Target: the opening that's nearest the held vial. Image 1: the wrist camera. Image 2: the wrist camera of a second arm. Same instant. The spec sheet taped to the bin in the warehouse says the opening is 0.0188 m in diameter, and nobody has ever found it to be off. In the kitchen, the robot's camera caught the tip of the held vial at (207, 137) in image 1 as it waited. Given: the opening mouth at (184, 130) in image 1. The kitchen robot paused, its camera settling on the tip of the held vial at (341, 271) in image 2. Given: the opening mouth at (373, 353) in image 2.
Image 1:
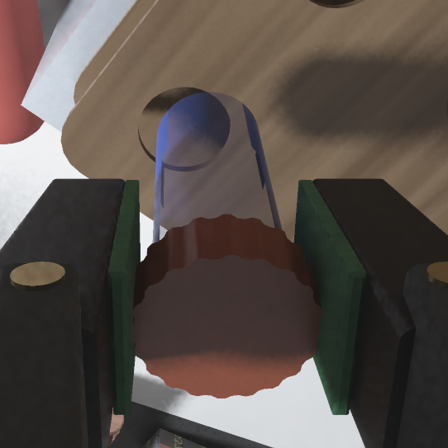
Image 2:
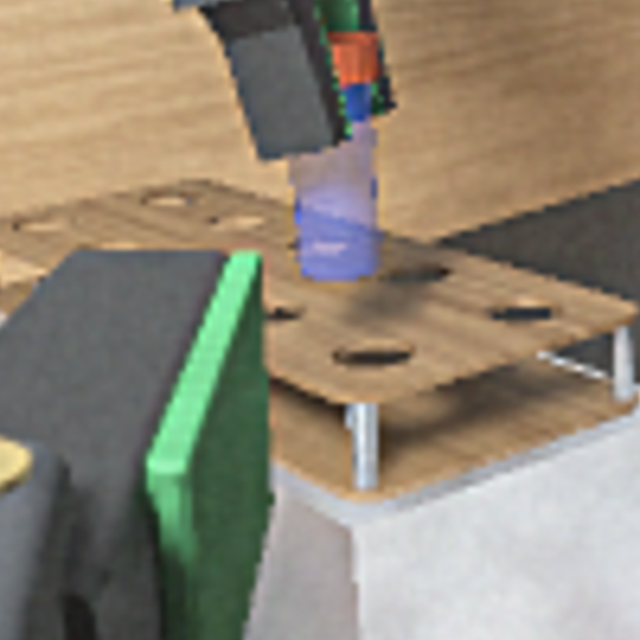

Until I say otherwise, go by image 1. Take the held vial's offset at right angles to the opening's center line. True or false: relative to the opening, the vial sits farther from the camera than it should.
False

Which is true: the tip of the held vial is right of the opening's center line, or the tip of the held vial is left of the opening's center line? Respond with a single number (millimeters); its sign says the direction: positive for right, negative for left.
4.2

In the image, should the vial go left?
Yes

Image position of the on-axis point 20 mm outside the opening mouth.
(186, 181)

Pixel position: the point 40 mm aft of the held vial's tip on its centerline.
(221, 280)

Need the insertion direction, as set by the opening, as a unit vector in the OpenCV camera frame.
[0.00, -0.57, 0.82]

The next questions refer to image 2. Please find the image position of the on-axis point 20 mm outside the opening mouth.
(367, 264)

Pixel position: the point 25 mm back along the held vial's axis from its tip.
(332, 157)

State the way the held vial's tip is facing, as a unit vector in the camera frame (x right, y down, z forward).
[0.05, 0.94, 0.34]

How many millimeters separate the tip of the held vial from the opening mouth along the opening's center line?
17.2 mm

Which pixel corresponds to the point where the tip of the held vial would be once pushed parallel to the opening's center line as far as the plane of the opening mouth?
(346, 347)

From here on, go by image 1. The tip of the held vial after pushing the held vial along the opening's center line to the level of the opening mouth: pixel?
(203, 97)
